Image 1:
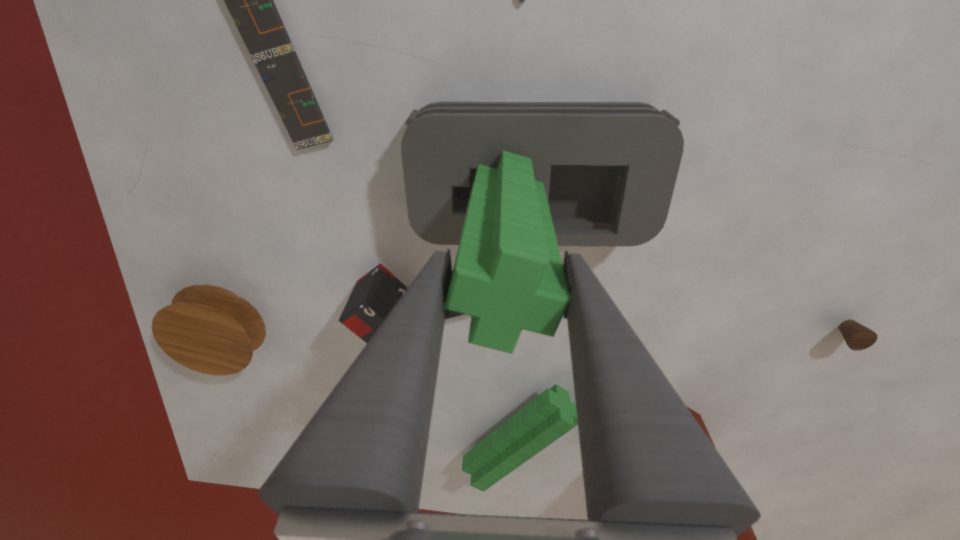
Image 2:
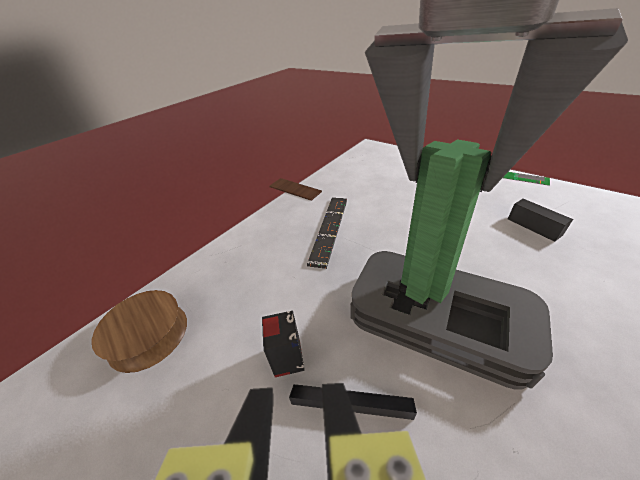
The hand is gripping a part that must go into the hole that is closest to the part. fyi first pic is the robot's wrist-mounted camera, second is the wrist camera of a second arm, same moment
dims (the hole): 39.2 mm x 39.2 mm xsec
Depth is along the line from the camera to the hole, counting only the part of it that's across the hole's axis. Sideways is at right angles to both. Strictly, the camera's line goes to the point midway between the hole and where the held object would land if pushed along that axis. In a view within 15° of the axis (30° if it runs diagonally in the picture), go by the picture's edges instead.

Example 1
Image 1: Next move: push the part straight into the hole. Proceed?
Not yet. Tilt the part's tail end 5 degrees to the far side, pivoting on its tip. Turn it 16 degrees counterclockwise, as seen from its tail end. Move the part 13.4 mm left and 10.8 mm to the far side. Then guide it straight in.

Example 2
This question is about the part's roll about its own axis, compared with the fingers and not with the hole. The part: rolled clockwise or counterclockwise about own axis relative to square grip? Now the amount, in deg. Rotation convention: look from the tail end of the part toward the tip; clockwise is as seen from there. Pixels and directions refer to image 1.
16 degrees clockwise
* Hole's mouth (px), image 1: [484, 200]
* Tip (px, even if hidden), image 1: [507, 185]
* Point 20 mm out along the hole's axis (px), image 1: [483, 215]
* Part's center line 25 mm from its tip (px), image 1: [506, 199]
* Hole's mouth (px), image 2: [405, 294]
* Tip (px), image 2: [424, 288]
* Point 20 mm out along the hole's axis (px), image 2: [408, 280]
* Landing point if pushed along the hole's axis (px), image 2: [423, 290]
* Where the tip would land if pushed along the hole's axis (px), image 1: [506, 183]

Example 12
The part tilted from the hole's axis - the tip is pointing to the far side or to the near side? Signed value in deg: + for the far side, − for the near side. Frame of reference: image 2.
-5

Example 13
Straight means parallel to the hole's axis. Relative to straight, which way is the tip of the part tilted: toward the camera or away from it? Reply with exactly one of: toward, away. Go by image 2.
toward

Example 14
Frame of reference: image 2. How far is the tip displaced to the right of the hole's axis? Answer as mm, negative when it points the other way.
14.2
